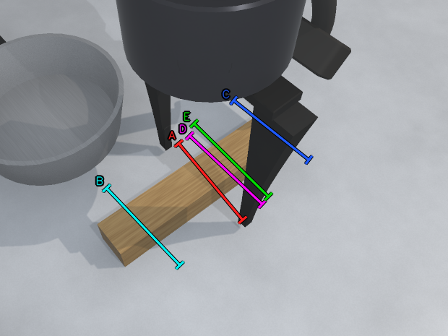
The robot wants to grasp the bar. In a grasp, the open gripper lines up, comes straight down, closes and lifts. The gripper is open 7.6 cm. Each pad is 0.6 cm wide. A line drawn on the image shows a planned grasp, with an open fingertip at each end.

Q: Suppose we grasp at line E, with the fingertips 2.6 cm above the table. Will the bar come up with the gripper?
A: No
